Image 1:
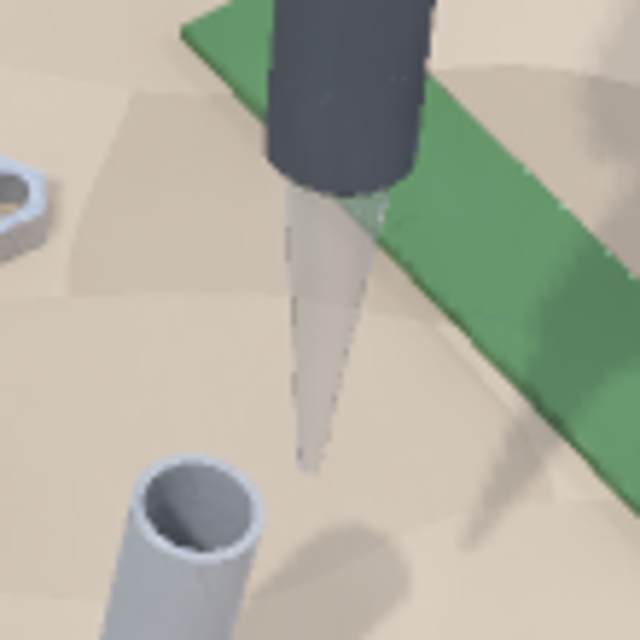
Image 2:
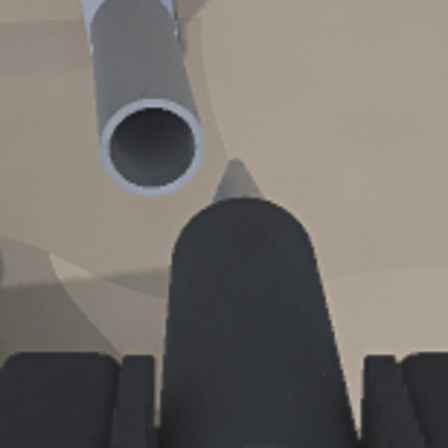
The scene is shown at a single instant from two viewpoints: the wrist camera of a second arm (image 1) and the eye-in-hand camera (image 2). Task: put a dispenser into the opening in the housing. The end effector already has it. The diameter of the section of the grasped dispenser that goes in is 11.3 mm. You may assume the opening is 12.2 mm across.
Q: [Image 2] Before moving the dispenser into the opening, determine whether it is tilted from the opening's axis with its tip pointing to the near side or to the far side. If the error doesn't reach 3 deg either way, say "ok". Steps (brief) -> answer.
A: Tip at [235, 166]
50 mm back along its center line: [245, 292]
If it were straight, that would be at [296, 364]
The difference has a component of 77.3 px to the near side
At about 8.44 px/mm, that's 77.3 / 8.44 = 9.2 mm
Its back end leans asin(9.2 / 50) = 11° that way, so its tip points to the far side
=> Far side
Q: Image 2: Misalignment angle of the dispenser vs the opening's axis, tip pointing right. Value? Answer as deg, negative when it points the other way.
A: 4
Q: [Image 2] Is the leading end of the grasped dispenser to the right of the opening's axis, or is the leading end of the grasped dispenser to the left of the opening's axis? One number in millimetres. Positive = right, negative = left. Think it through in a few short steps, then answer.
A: Tip at [235, 166], opening at [152, 148]
Gap along the axis ≈ 8.3 mm
Pushed straight in, it lands at [228, 142]
Its miss has a component of 75.0 px right
Scale that way ≈ 7.16 px/mm
Offset = 75.0 / 7.16 = 10.5 mm
=> 10.5
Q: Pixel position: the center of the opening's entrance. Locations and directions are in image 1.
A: [198, 507]
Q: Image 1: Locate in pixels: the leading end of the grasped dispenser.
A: [308, 468]
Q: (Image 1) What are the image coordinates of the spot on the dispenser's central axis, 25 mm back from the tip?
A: [326, 285]
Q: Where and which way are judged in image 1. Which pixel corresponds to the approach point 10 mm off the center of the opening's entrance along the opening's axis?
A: [212, 449]
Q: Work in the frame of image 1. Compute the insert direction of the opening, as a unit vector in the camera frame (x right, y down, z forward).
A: [-0.16, 0.61, 0.78]
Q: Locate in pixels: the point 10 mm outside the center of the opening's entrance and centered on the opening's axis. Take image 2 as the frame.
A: [157, 177]
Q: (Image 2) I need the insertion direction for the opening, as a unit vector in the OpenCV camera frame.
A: [-0.09, -0.45, 0.89]
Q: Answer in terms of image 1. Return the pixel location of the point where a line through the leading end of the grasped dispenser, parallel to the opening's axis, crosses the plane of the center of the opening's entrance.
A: [294, 515]
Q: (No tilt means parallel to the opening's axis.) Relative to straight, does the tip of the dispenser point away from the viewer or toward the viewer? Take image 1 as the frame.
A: toward
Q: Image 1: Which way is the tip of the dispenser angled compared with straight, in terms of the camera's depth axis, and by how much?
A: Toward the camera, 8°
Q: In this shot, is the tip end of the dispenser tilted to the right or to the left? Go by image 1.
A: It's tilted to the right.
